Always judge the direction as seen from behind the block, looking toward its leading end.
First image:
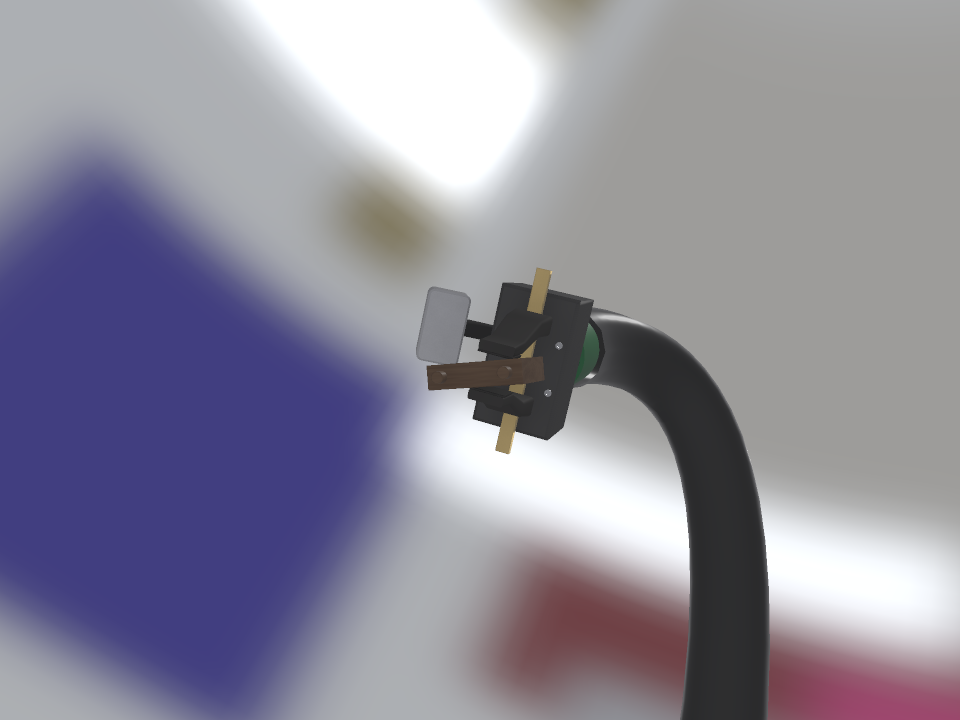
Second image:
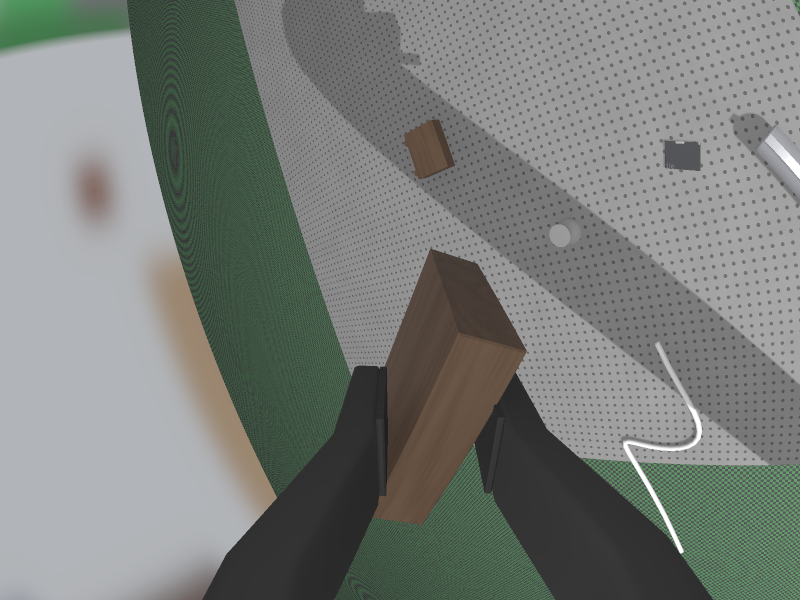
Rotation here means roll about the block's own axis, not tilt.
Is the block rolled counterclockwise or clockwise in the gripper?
clockwise

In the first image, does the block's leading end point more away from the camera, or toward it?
toward

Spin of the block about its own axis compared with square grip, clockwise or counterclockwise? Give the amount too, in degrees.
19° clockwise
